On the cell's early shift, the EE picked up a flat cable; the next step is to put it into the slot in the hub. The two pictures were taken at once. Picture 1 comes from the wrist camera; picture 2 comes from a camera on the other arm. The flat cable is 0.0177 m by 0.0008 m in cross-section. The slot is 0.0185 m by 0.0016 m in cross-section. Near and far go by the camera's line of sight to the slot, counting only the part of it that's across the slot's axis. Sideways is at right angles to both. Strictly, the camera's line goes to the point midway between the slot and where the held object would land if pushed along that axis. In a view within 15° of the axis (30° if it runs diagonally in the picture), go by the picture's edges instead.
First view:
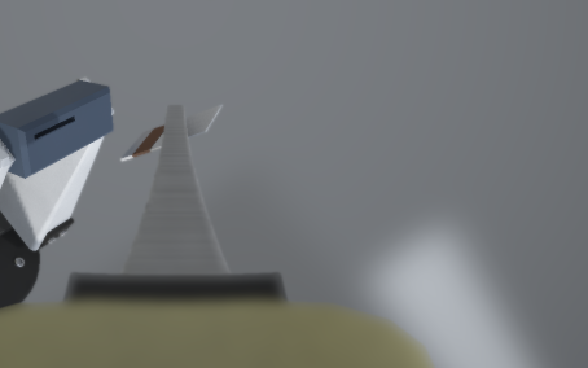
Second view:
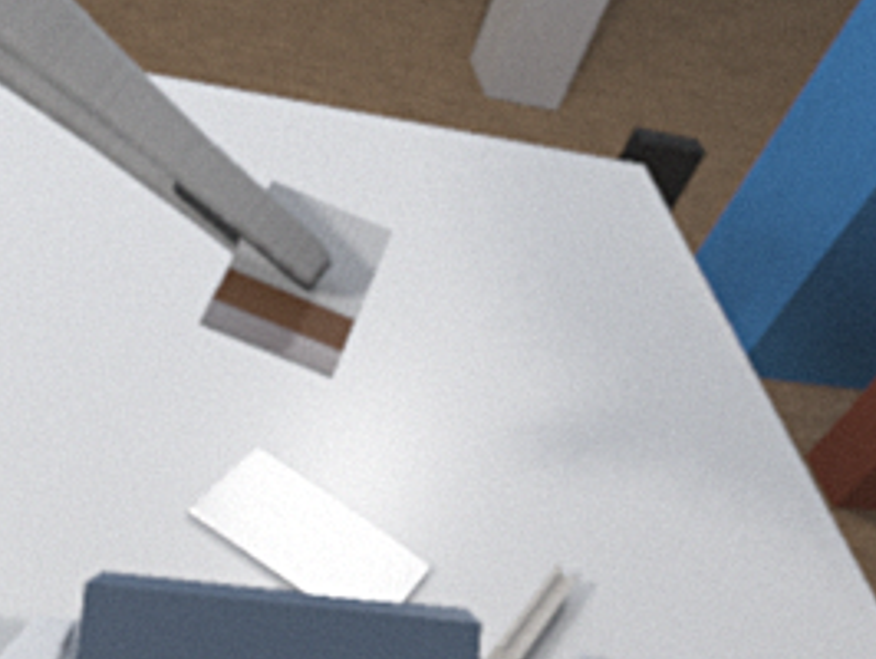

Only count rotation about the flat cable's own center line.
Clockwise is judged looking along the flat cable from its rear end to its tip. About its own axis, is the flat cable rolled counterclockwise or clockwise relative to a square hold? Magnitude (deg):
1° counterclockwise
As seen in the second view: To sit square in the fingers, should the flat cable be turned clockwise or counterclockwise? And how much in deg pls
1° counterclockwise
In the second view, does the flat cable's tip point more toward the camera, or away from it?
toward
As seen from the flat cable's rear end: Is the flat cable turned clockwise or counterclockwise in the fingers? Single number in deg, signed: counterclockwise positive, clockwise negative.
1
